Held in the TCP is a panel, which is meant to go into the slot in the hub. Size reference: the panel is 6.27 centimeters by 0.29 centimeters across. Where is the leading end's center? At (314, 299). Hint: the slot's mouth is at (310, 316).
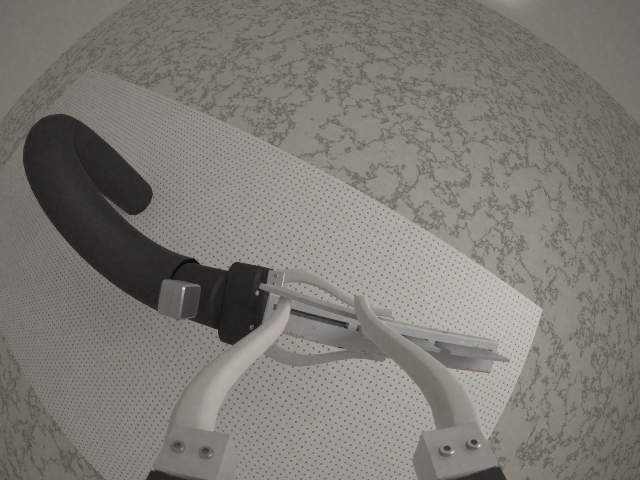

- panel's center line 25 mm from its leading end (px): (314, 301)
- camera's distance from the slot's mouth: 24.1 cm
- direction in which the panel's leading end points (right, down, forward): [0.03, 0.16, 0.99]

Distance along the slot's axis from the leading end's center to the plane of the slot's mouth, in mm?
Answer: Can't tell exactly from nearly end-on: probably 20 to 45 mm. A side view would settle it.
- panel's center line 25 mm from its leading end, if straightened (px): (313, 303)
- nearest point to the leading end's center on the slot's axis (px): (309, 321)
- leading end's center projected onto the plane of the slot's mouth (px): (315, 296)

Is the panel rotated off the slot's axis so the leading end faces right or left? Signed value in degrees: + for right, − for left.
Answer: -1

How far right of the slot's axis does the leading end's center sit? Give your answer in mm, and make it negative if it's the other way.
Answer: 4.0

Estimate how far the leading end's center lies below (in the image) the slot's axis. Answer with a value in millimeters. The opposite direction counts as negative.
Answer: -16.6

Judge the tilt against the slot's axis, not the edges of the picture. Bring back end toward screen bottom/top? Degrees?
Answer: Toward screen bottom, 3°

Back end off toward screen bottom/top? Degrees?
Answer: Toward screen top, 3°

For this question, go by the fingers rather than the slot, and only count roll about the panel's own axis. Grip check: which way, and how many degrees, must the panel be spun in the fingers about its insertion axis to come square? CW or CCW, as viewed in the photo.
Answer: CCW 18°

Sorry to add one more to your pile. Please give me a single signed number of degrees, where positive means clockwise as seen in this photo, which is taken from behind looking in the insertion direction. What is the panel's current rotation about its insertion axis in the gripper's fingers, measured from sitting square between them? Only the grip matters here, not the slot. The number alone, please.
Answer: 18

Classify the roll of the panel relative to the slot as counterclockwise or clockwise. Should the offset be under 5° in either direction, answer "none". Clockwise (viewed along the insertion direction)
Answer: none

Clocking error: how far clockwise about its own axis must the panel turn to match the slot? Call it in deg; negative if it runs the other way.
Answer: -3
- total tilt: 3°
